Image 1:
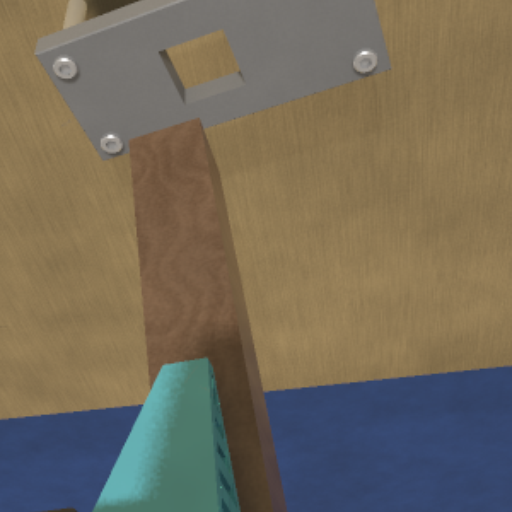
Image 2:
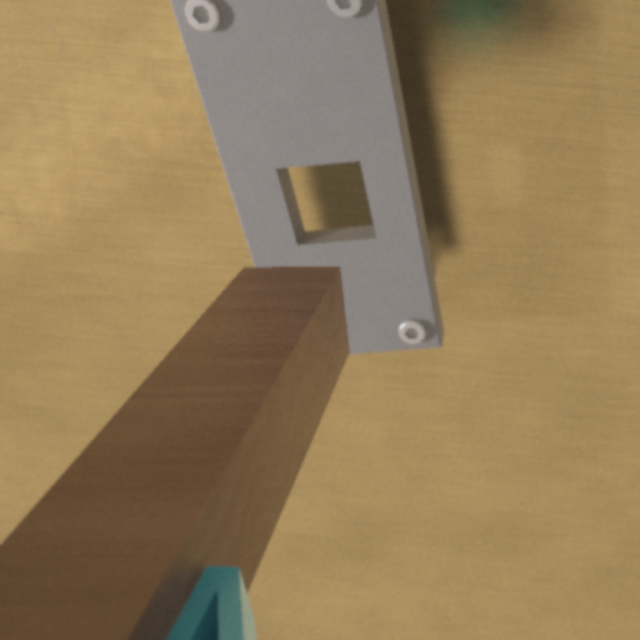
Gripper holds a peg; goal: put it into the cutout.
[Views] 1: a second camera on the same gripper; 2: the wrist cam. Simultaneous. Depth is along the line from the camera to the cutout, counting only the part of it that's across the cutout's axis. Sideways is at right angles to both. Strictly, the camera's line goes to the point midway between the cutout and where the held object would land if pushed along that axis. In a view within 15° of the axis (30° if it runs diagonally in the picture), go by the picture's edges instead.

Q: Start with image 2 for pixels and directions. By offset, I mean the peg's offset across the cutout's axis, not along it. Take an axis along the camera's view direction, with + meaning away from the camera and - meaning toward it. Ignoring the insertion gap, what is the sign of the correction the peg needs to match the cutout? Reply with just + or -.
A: -
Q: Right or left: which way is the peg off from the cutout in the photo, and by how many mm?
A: Right, 3.8 mm
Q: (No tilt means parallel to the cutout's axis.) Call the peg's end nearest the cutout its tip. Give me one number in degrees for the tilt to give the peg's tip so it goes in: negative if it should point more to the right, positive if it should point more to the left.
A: +3.0°
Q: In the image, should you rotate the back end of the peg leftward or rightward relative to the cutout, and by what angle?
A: Rightward, 3.0°
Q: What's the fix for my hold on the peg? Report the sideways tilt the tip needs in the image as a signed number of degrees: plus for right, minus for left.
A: -3.0°
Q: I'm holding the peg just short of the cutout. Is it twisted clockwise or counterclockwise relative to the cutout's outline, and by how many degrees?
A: Clockwise, 5.3 degrees.
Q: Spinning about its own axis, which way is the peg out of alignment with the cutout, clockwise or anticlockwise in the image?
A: It's out clockwise.
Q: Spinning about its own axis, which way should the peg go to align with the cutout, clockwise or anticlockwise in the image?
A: It should go anticlockwise.
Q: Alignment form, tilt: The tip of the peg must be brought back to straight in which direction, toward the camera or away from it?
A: The tip must be brought back 6.1° toward the camera.
